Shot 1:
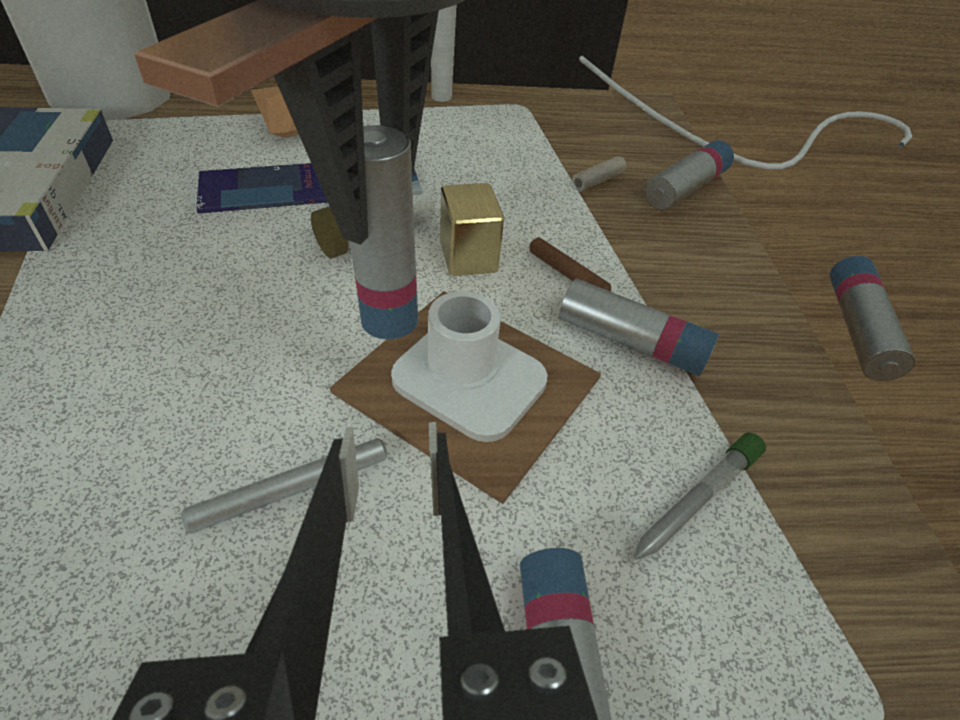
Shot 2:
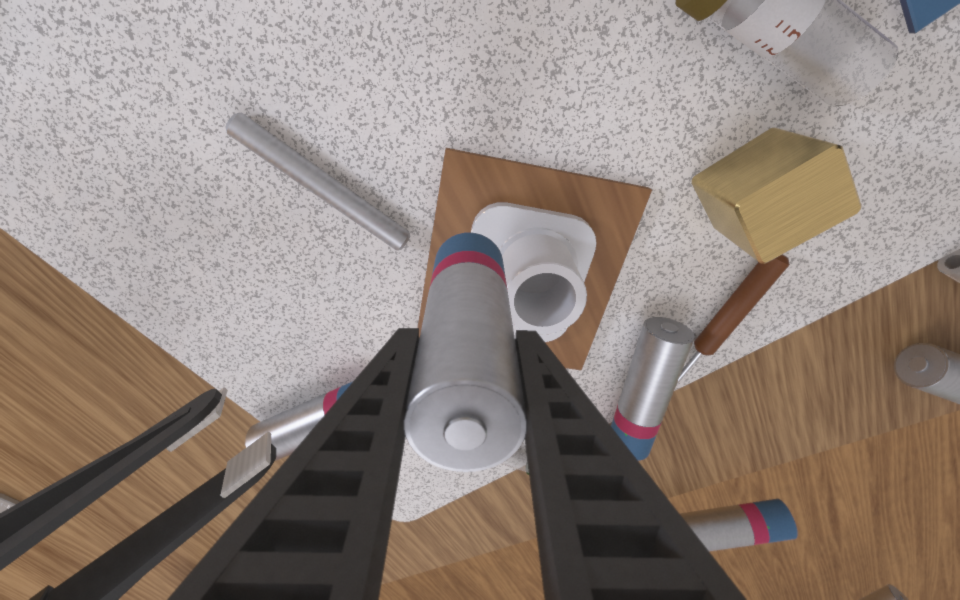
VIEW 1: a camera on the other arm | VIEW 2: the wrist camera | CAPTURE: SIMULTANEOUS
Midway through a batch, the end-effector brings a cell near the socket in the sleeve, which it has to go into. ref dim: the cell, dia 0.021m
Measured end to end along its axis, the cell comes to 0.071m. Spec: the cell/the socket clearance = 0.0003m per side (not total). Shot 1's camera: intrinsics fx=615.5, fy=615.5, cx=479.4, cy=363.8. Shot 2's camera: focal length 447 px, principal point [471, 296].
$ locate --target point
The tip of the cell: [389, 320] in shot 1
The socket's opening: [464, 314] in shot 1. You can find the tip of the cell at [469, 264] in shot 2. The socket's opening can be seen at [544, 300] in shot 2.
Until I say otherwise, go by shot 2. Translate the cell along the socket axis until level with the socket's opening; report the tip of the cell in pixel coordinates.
[469, 250]

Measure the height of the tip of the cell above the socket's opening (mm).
10.4 mm

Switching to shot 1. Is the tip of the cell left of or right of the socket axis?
Left

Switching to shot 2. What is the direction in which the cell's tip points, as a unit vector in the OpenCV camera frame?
[0.00, -0.46, 0.89]

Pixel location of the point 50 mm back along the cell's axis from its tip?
[466, 360]

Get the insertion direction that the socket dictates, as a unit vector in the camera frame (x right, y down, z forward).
[0.00, -0.49, 0.87]

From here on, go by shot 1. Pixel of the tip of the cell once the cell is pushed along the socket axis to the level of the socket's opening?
[390, 340]

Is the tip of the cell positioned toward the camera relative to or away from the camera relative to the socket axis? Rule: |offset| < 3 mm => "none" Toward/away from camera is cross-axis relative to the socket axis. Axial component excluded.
Toward

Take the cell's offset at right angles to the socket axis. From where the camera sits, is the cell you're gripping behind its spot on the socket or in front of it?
In front

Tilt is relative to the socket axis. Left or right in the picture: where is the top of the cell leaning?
Left

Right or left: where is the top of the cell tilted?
left

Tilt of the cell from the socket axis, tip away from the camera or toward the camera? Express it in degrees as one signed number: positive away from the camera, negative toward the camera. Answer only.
-0.7

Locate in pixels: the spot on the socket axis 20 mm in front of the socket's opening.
[467, 275]

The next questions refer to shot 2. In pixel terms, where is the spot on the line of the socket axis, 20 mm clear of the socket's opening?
[553, 332]

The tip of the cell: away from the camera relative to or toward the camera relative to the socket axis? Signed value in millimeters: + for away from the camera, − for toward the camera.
-23.1

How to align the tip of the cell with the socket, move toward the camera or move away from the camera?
Away
